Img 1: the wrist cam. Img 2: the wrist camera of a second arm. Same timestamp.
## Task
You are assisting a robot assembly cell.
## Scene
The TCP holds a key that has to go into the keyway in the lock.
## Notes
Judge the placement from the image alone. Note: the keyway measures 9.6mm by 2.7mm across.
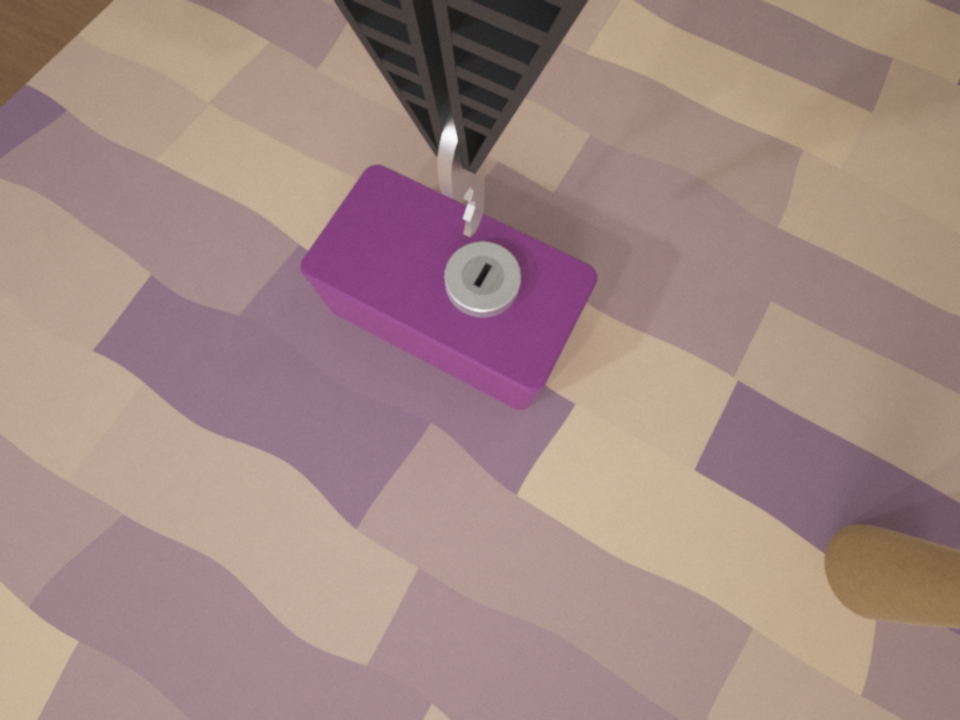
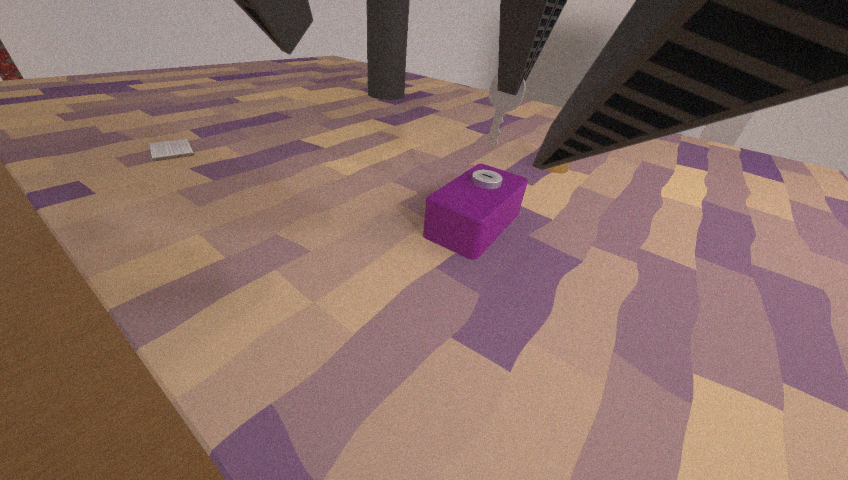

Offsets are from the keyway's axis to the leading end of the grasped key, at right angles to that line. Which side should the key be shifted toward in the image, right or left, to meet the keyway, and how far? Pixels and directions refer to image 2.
Right, 1.5 mm

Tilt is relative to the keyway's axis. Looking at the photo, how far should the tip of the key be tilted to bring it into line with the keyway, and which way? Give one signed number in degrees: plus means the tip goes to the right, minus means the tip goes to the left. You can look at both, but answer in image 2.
4°

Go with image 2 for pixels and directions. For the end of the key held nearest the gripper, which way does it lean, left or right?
right

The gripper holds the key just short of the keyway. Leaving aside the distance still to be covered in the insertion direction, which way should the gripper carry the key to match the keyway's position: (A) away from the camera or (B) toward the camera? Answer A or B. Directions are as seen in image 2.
A

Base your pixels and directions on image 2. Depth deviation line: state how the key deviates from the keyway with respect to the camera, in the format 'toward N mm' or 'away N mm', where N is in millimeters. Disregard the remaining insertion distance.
toward 3.6 mm
